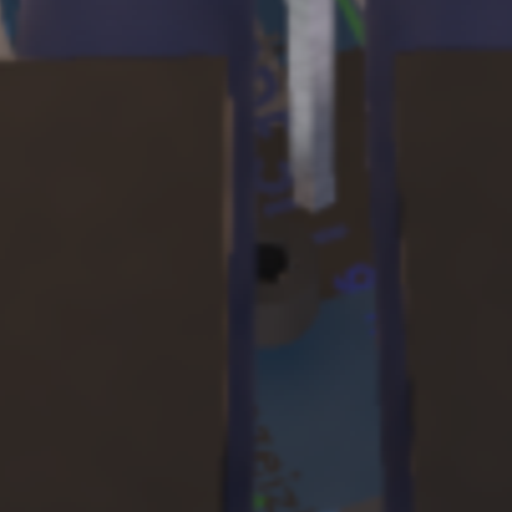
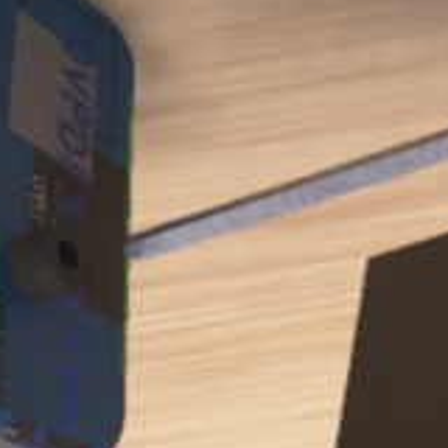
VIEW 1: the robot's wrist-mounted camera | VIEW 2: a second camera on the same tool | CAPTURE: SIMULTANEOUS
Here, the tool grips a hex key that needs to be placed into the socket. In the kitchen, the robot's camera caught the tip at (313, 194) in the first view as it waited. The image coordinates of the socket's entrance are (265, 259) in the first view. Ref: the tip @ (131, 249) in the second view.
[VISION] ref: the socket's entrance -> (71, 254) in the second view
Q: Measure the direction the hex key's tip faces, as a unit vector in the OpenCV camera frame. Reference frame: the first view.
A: [0.01, 0.77, 0.64]

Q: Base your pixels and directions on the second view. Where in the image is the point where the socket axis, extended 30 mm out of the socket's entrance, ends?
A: (310, 172)

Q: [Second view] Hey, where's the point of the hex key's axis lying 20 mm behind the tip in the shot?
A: (285, 198)

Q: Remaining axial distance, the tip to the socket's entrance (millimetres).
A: 4.7 mm

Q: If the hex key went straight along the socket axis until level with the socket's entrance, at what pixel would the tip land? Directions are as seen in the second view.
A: (95, 262)

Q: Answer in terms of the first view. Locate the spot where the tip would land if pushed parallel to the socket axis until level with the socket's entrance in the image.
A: (313, 235)

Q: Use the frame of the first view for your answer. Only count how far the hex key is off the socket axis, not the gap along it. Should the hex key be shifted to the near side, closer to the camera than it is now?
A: Yes

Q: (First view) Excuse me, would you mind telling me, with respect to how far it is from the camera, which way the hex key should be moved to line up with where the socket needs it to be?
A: Nearer the camera

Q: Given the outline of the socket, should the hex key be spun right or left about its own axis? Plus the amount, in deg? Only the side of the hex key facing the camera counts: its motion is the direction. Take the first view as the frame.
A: Hard to tell from this view: probably between 12.0 deg right and 42.0 deg right. I'd look again from closer, or from another side.
